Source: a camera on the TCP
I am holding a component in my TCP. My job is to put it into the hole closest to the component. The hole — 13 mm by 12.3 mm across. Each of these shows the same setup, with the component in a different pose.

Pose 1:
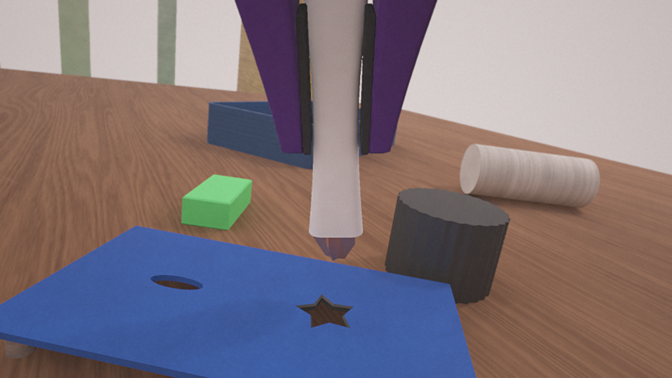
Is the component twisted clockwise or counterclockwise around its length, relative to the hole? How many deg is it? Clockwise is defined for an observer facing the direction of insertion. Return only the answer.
Counterclockwise, 8 degrees
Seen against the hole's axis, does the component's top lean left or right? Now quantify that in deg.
Left, 7 degrees
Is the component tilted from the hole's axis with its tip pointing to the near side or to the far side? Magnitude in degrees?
Far side, 9 degrees
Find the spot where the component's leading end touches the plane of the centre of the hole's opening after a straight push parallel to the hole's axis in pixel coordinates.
(329, 297)
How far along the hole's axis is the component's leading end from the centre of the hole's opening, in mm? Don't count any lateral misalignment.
11.8 mm

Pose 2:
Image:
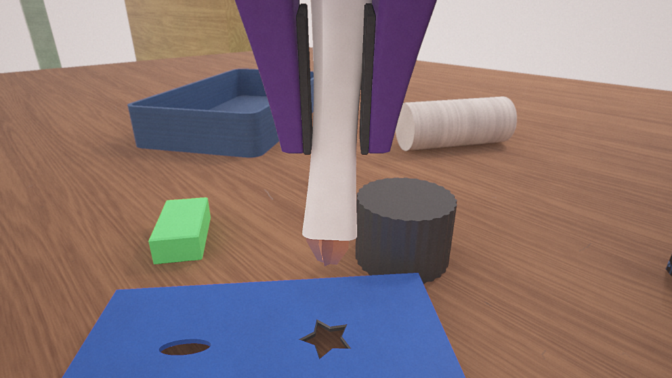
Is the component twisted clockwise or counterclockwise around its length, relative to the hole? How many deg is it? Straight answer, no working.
Clockwise, 5 degrees
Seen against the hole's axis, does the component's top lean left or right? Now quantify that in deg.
Right, 3 degrees
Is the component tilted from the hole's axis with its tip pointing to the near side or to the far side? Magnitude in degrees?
Near side, 5 degrees
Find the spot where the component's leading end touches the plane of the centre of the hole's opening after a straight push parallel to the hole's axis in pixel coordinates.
(329, 343)
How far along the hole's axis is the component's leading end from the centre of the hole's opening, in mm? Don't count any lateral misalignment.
26.6 mm

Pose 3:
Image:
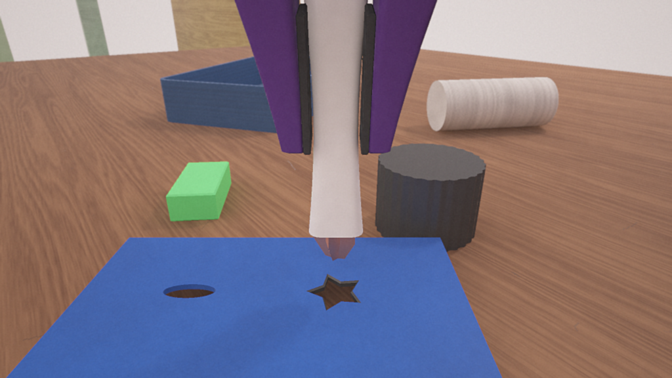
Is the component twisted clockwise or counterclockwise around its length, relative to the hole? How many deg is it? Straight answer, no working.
0 degrees
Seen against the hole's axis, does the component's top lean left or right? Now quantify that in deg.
0 degrees
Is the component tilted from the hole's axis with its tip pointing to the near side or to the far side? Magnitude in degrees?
0 degrees
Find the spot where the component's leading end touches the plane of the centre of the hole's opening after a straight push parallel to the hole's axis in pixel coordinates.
(336, 291)
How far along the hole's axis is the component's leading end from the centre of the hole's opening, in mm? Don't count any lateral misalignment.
10.9 mm

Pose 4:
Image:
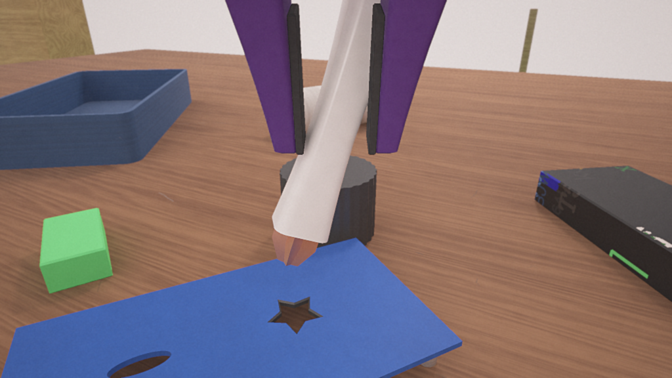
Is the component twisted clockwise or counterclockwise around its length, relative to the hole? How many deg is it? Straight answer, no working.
Clockwise, 15 degrees
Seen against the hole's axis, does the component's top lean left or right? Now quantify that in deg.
Right, 20 degrees
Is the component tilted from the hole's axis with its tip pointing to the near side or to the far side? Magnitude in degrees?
Near side, 8 degrees
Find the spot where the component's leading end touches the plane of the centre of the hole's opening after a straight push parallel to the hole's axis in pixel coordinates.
(292, 327)
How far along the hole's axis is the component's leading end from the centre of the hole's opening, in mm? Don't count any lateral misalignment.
19.8 mm

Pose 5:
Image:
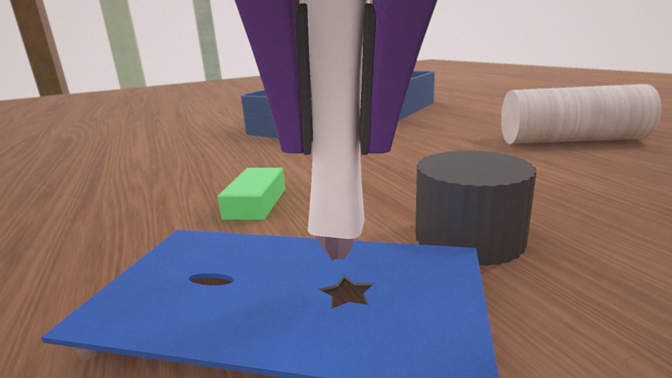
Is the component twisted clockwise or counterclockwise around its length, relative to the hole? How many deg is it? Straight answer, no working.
Counterclockwise, 2 degrees
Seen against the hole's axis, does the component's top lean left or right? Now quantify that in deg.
Right, 3 degrees
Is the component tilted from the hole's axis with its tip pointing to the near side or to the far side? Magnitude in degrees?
Far side, 3 degrees
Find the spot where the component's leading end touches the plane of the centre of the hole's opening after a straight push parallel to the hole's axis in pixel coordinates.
(338, 287)
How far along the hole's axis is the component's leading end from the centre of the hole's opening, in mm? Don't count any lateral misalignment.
9.5 mm

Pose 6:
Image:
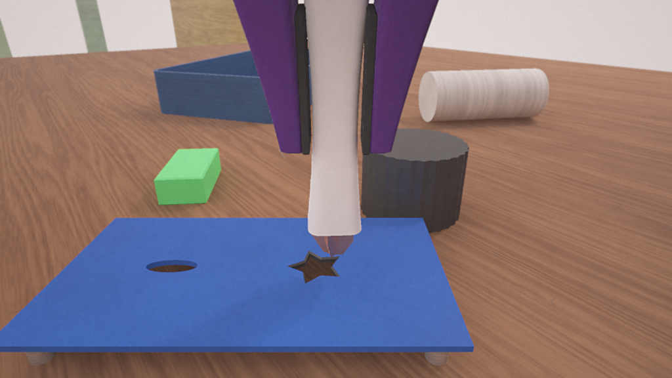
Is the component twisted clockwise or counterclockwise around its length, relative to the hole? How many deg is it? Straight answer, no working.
Counterclockwise, 4 degrees
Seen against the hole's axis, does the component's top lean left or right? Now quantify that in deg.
0 degrees
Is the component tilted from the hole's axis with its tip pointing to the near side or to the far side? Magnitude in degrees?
Far side, 3 degrees
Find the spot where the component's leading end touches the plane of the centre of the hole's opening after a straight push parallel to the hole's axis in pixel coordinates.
(333, 271)
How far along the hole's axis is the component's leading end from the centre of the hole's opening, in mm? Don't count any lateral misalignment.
6.2 mm
